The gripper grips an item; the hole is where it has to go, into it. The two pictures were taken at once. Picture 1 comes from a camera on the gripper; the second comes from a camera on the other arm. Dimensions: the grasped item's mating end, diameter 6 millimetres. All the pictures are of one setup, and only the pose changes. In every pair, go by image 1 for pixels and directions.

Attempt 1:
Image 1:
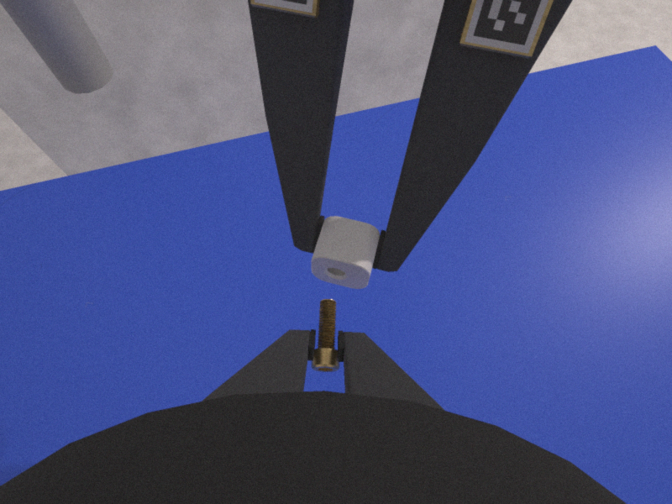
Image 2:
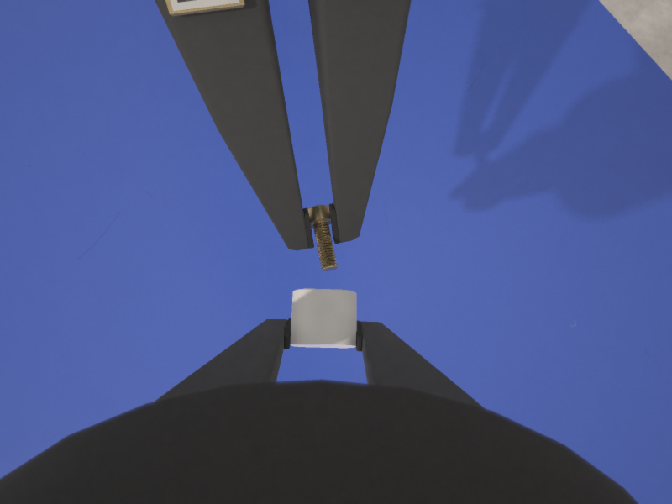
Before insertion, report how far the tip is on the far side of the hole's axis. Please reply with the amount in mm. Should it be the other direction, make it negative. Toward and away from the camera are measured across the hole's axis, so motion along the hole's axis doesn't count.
3
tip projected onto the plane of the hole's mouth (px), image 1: [335, 277]
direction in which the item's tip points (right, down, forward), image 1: [0.03, -0.88, 0.48]

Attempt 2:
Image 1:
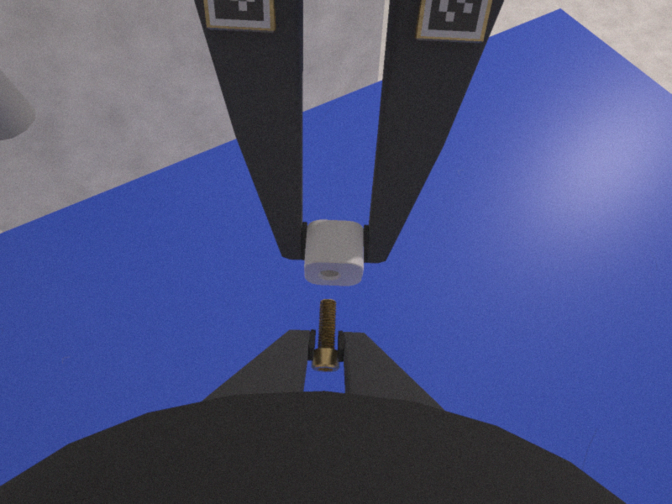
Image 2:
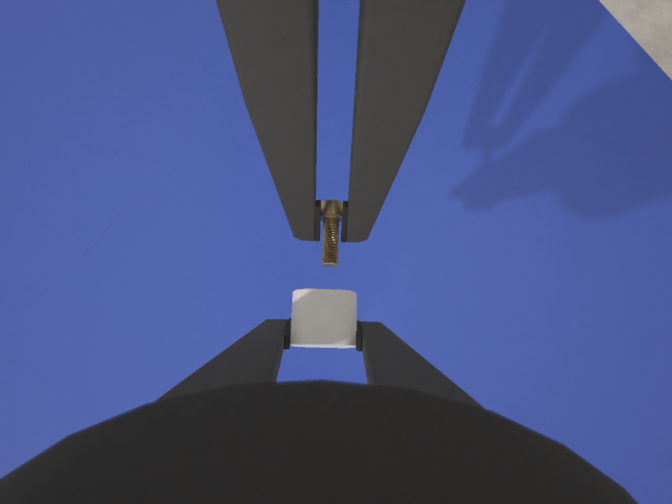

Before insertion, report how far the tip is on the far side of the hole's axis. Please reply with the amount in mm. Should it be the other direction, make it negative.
0

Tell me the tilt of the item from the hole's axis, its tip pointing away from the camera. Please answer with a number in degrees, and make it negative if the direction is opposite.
0.0
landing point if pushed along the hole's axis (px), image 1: [329, 275]
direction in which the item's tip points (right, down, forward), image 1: [0.03, -0.88, 0.48]
